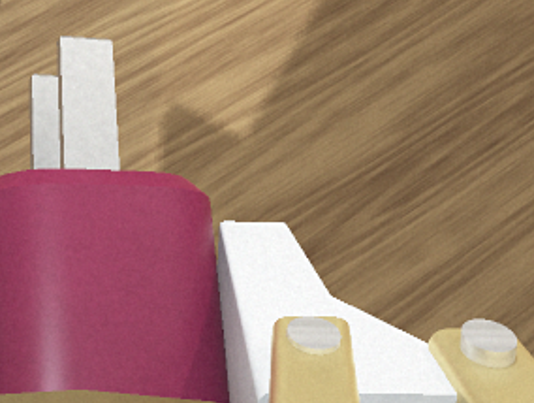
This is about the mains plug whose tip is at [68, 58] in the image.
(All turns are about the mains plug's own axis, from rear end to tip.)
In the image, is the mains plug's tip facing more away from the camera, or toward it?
Away

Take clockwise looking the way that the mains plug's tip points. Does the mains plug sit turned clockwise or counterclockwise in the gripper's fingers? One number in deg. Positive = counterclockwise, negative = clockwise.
-17
